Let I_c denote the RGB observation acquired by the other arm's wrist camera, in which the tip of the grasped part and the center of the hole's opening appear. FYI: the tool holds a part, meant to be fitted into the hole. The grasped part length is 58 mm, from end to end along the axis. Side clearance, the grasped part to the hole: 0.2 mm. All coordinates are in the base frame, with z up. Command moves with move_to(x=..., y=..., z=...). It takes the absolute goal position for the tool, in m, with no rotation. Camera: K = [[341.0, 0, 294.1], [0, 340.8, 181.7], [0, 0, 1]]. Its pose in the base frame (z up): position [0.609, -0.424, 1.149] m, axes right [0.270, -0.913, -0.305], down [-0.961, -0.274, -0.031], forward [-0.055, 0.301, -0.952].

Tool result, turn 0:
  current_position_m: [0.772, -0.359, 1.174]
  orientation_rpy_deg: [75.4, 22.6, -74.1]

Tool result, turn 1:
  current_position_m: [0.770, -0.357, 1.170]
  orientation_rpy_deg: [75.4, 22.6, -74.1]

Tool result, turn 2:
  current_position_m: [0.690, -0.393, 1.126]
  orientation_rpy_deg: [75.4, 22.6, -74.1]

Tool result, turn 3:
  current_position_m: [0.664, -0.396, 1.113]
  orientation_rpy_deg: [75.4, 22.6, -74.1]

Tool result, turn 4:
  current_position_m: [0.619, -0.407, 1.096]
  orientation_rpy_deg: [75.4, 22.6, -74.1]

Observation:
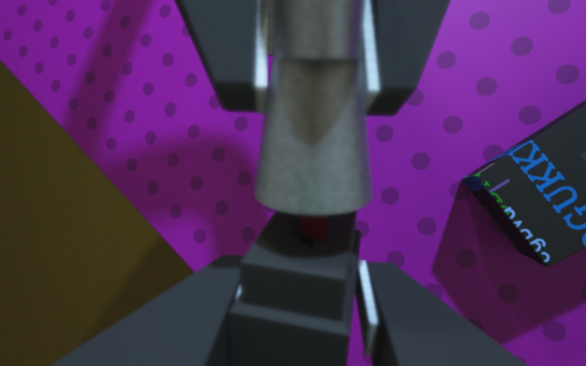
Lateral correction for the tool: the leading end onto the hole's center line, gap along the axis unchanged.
move_to(x=0.620, y=-0.407, z=1.094)
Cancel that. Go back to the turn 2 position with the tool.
move_to(x=0.690, y=-0.393, z=1.126)
